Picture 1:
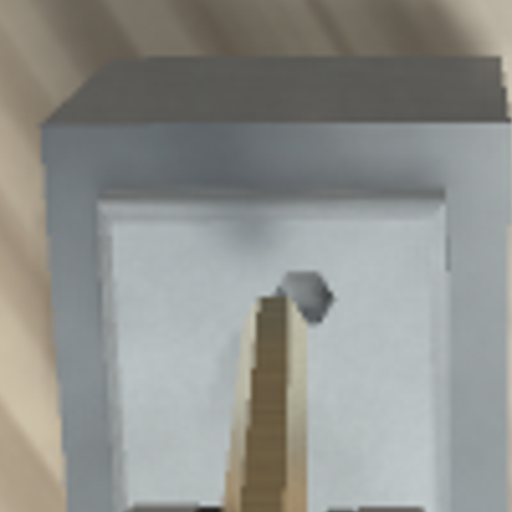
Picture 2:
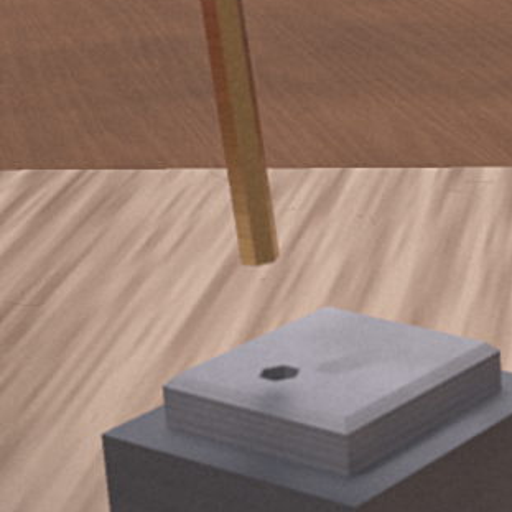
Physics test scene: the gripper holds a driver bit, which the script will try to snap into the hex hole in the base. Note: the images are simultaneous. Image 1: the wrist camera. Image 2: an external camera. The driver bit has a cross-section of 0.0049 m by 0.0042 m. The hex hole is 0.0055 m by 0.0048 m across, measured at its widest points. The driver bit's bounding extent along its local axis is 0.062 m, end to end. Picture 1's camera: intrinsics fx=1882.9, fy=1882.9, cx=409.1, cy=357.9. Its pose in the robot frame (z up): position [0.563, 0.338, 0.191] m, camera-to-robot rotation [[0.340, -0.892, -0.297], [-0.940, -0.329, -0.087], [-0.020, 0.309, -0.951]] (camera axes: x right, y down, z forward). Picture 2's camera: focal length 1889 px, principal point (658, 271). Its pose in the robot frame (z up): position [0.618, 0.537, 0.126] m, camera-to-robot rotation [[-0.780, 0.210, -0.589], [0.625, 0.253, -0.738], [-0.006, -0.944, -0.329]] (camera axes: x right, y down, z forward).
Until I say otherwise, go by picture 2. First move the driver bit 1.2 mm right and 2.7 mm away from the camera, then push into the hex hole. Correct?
No. Swing the driver bit's rear end 3.9° right and 2.1° toward the camera, pivoting on its tip. Then make that move, and guide it straight in.

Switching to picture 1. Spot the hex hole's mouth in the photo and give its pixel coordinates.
(303, 298)

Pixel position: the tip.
(274, 321)

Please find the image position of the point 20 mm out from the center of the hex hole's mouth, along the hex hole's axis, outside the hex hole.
(283, 371)

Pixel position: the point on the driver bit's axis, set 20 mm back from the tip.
(270, 401)

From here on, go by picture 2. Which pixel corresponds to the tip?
(261, 261)

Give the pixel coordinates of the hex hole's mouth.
(279, 373)

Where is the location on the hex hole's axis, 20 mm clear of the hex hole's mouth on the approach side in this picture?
(267, 222)

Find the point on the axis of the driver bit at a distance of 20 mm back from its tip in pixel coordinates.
(236, 102)

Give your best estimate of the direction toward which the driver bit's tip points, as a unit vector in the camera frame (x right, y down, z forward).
[0.08, 0.95, 0.31]

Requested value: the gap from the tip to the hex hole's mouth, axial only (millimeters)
15.9

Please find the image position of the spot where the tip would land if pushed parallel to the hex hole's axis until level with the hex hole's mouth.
(270, 381)

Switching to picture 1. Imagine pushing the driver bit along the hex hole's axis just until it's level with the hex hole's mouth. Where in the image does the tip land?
(291, 267)
